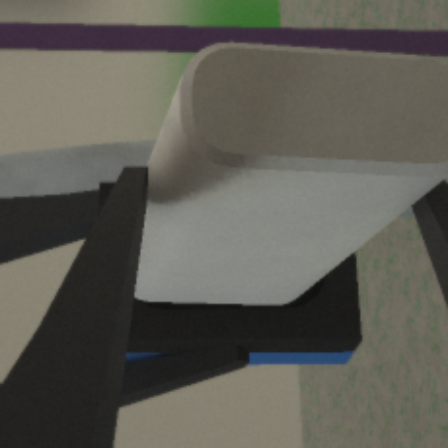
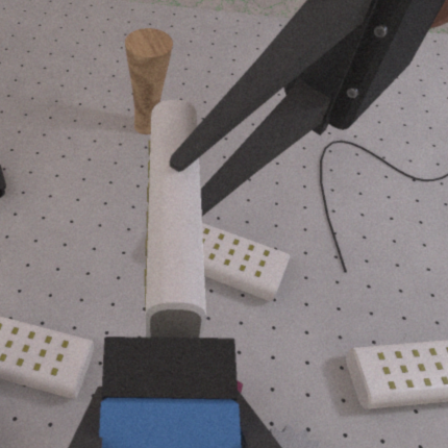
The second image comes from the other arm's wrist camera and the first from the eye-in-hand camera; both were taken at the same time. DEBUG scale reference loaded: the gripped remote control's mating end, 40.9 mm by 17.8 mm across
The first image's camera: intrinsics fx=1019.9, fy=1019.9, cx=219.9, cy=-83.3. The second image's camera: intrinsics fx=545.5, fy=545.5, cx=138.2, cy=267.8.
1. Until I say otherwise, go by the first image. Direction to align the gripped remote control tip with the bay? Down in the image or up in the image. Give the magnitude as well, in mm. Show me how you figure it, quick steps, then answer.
Leading end at (212, 260), bay at (225, 257)
Gap along the axis ≈ 6.9 mm
Pushed straight in, it lands at (213, 268)
Its miss has a component of 10.5 px down in the image
Scale that way ≈ 4.7 px/mm
Offset = 10.5 / 4.7 = 2.2 mm
Final answer: Up, 2.2 mm
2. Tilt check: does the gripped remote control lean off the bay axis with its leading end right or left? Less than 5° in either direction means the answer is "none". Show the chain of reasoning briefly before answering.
Leading end at (212, 260)
50 mm back along its center line: (262, 195)
If it were straight, that would be at (208, 192)
The difference has a component of 54.0 px right
At about 5.84 px/mm, that's 54.0 / 5.84 = 9.2 mm
Its tail end leans asin(9.2 / 50) = 11° that way, so its leading end points left
Final answer: Left
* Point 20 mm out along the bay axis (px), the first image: (225, 234)
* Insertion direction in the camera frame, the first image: [0.01, 0.52, 0.85]
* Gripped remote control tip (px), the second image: (174, 341)
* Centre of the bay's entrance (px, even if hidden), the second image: (167, 365)
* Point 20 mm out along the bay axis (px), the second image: (167, 305)
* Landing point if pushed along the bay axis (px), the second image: (174, 363)
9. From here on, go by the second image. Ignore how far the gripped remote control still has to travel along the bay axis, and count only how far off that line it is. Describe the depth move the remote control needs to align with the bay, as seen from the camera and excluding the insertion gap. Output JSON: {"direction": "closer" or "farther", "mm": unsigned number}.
{"direction": "farther", "mm": 2.7}
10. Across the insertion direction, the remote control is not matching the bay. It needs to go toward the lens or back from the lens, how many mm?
Back from the lens, 2.7 mm.
